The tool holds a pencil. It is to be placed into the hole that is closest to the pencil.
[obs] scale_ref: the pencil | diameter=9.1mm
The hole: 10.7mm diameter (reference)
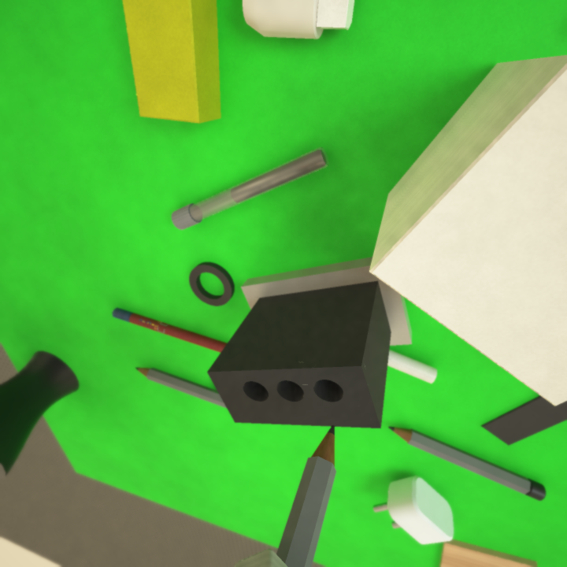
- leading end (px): (333, 426)
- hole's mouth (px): (328, 390)
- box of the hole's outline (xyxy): [313, 379, 343, 401]
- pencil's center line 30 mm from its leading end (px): (303, 527)
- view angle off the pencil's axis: 62°
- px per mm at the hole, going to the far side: 1.9
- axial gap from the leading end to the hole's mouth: 11.7 mm
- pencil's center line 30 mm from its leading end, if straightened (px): (309, 523)
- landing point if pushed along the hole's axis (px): (339, 398)

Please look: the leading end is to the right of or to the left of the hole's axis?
right

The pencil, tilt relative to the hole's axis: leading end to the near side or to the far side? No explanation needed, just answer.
near side

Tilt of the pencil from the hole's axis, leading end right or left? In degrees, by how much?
right, 2°

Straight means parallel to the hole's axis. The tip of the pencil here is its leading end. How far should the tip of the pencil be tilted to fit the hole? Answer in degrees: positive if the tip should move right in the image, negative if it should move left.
-2°

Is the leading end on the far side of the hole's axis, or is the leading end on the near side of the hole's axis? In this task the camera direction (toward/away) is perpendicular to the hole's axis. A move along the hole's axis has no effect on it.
far side

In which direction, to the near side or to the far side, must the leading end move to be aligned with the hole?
near side
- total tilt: 9°
